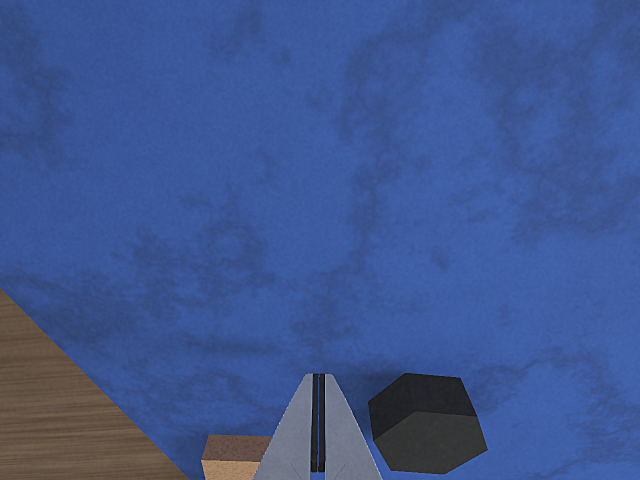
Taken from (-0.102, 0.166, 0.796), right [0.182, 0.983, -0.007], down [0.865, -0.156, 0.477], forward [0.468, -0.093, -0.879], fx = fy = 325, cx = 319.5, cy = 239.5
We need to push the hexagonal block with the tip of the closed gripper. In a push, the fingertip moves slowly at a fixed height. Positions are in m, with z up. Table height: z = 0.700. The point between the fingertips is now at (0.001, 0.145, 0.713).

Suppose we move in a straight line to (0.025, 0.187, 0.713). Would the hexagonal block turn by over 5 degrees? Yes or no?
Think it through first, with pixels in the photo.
The push goes from (318, 378) to (432, 405).
In the photo, it goes mostly right.
The center of mass is at (425, 424). Projected to the push's height, it's at (427, 433).
The push's line passes above the center of mass.
Pushing right, above the center of mass, turns it clockwise.
Answer: Yes

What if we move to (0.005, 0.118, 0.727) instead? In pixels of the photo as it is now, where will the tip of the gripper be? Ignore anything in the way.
(244, 430)

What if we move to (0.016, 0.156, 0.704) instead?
(349, 382)

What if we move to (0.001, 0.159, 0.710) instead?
(353, 369)

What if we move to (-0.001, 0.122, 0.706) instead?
(260, 367)

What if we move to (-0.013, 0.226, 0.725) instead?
(570, 353)
